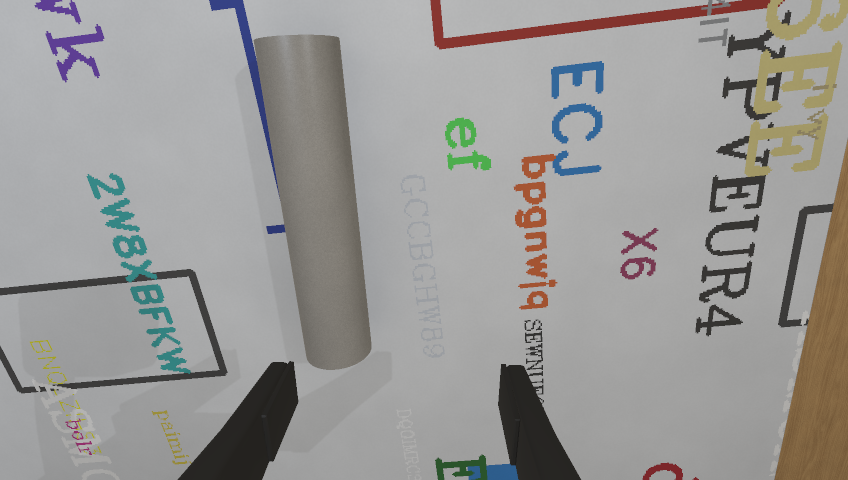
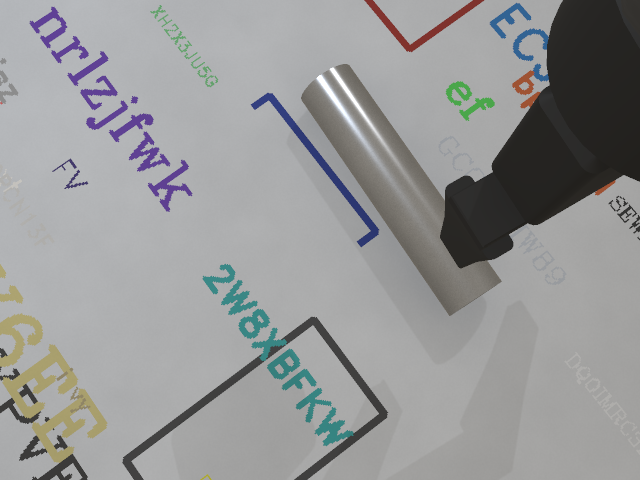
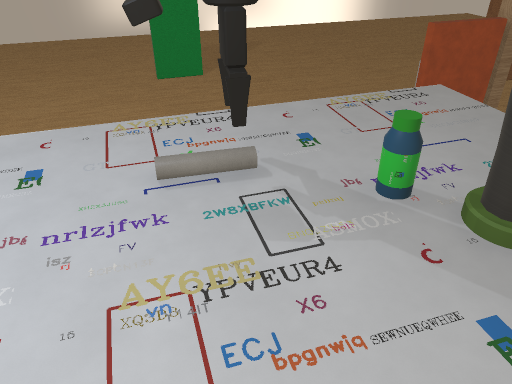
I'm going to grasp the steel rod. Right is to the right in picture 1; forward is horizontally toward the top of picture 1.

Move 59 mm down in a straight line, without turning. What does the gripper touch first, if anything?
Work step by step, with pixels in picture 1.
Path of the gripper's tip: (397, 382) to (407, 295)
Height above the table: 60 mm to 1 mm
After 34 mm, a finger hits the steel rod at (319, 308).
Answer: The steel rod
